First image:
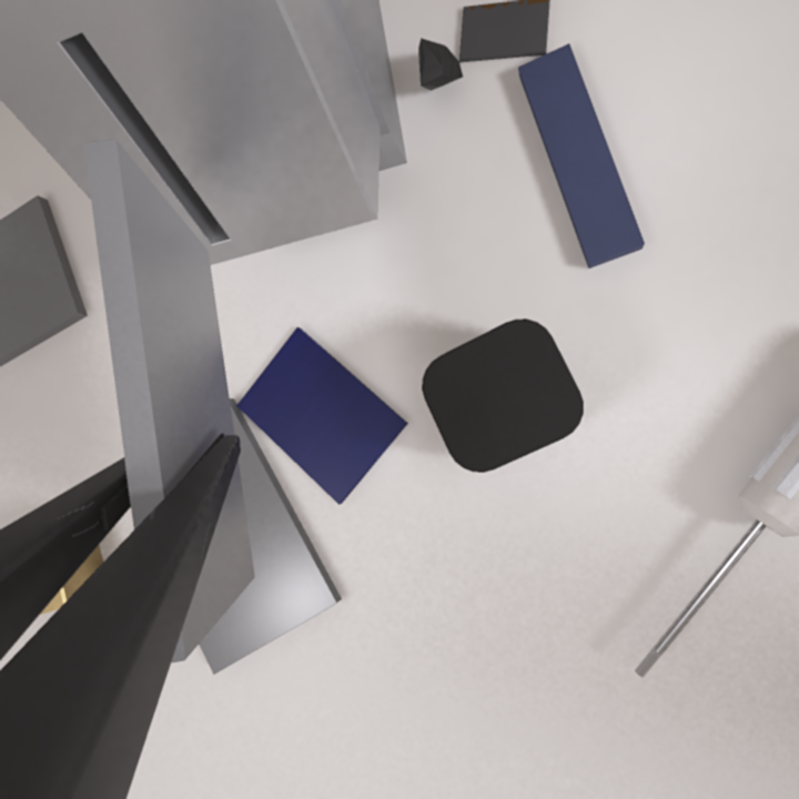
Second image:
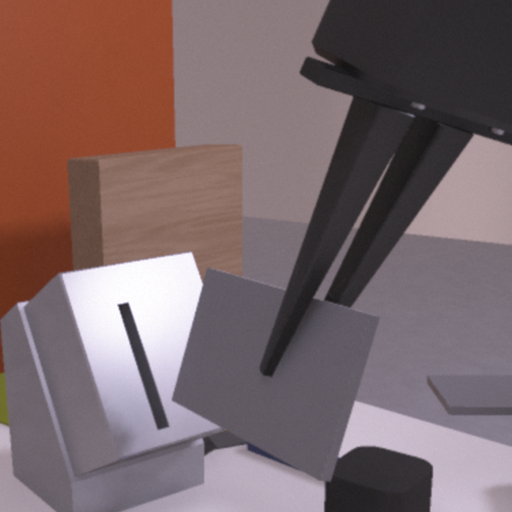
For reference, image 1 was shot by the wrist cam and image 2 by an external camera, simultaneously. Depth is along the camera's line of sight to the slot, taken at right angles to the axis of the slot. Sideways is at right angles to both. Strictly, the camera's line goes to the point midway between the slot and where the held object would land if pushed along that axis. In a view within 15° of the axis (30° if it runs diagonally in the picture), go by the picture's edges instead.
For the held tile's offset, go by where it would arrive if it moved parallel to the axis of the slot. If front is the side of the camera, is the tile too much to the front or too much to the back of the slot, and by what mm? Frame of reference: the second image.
Too much to the back, 12.0 mm.

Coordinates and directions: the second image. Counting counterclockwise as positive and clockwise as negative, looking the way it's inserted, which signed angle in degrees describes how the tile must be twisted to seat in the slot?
19°

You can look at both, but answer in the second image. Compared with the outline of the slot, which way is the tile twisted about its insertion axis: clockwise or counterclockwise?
It's twisted clockwise.

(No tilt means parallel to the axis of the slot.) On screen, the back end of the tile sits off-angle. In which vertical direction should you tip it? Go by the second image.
Up
